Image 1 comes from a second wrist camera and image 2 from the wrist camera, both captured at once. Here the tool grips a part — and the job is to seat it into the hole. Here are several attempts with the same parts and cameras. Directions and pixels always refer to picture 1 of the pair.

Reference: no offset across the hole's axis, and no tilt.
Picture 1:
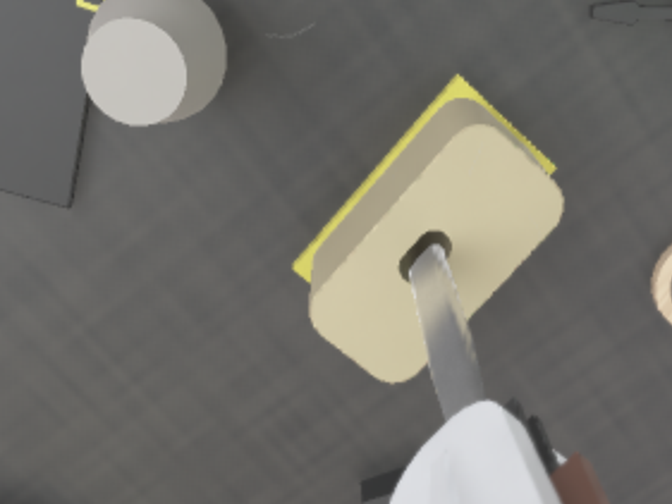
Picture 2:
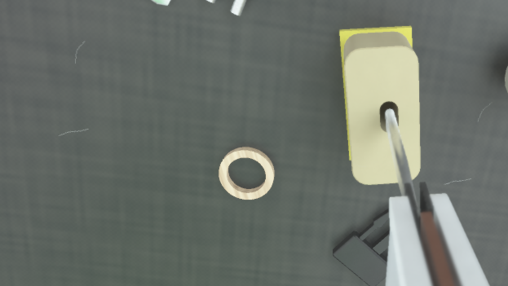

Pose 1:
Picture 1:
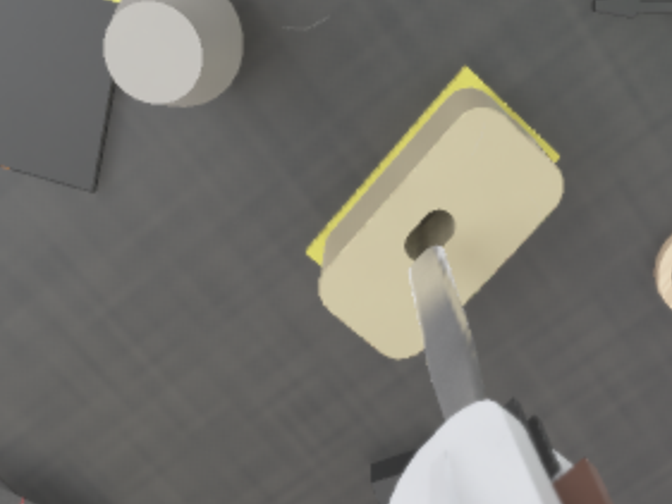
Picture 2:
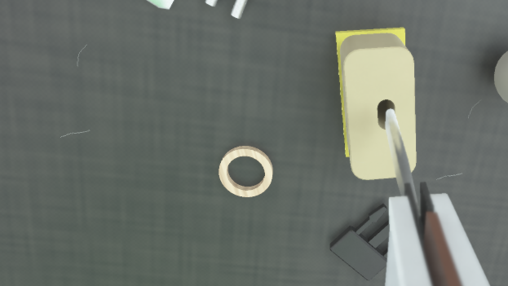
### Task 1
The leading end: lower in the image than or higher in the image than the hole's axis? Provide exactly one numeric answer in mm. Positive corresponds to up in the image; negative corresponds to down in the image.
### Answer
-1.9
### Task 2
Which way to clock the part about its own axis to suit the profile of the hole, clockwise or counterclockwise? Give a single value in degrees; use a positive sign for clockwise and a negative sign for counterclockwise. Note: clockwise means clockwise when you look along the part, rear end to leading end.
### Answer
-5.4
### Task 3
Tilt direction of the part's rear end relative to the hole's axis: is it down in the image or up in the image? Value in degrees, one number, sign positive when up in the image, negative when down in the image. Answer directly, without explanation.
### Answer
-1.6

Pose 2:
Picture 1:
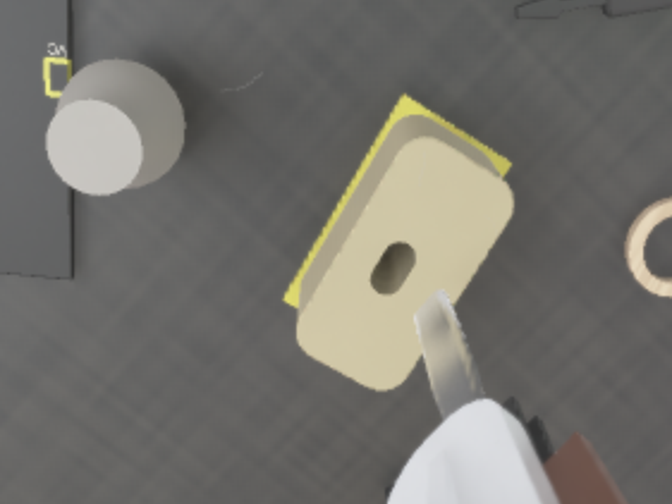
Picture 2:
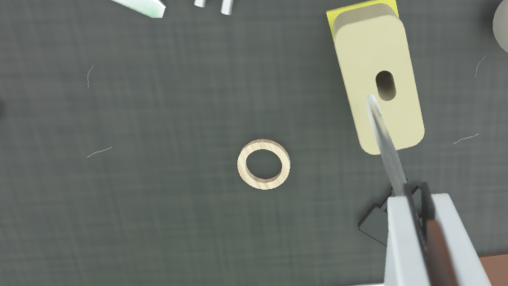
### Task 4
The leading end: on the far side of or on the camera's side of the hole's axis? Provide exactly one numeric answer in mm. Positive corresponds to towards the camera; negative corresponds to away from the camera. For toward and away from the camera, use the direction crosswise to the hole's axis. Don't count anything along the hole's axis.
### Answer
-5.5
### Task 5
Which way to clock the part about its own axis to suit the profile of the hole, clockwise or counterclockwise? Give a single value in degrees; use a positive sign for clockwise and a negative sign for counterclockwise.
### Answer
-9.9
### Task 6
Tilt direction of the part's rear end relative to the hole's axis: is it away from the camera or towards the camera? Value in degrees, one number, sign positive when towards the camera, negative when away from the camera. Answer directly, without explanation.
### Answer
4.5

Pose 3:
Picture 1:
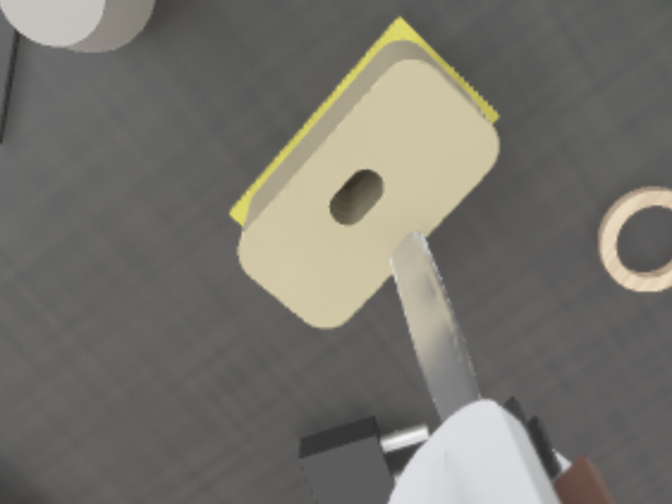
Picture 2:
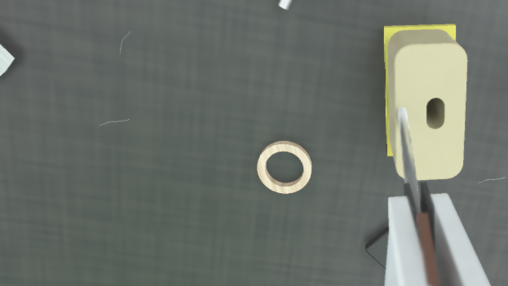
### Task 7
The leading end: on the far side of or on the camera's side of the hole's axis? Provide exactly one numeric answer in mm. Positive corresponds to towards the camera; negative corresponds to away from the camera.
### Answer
-11.7
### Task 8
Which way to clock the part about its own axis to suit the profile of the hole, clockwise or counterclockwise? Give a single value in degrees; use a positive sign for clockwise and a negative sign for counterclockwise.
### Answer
1.3
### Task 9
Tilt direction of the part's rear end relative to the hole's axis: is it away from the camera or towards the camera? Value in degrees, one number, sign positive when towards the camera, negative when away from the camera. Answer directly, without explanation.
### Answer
-2.1
